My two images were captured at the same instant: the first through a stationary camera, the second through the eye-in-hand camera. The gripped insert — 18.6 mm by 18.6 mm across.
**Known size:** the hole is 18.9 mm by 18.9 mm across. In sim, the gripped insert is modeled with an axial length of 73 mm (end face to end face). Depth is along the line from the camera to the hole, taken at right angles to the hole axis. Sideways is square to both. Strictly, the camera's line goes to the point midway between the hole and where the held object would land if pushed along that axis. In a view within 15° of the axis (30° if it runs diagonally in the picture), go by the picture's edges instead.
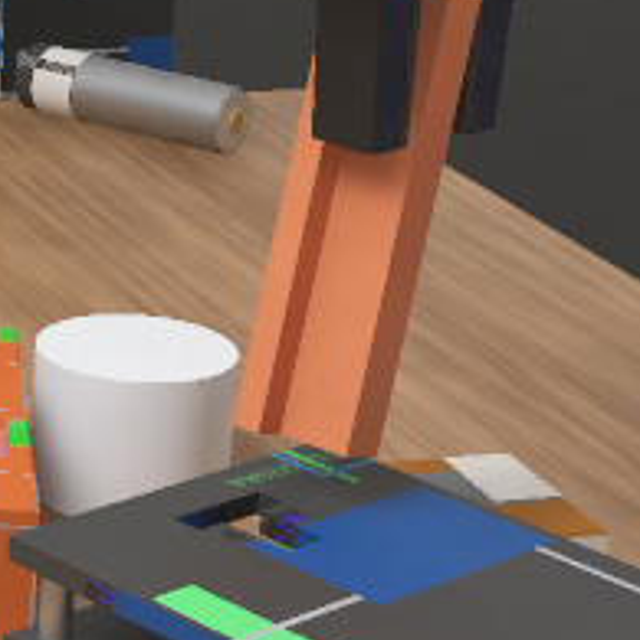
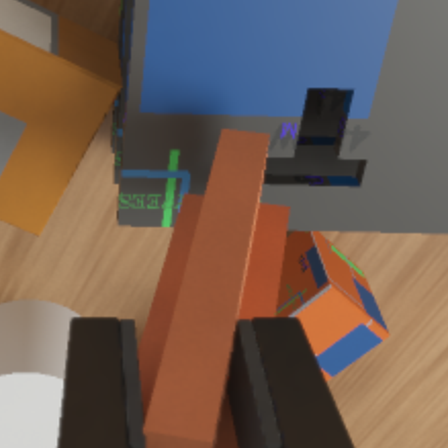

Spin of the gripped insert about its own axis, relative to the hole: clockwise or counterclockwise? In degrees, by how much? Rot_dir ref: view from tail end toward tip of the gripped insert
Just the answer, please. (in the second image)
2° counterclockwise
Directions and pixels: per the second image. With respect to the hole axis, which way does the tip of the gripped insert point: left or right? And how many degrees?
14° right
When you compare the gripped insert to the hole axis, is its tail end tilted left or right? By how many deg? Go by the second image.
14° left
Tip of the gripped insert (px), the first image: (315,441)
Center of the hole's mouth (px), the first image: (261,524)
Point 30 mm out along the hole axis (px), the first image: (277,338)
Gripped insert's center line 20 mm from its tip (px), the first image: (343,316)
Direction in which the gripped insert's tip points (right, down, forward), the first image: [-0.21, 0.97, 0.09]
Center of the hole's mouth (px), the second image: (320,138)
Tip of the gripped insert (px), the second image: (239,180)
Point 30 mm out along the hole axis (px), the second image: (359,228)
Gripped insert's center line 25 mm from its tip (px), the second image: (221,262)
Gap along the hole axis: 9.0 mm
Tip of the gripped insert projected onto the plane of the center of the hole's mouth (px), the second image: (232,155)
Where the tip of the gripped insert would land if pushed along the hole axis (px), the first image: (310,494)
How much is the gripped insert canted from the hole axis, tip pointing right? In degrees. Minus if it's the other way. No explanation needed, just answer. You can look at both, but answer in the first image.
-7
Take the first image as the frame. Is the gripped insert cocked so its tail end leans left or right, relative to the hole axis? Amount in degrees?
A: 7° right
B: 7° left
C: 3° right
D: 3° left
A
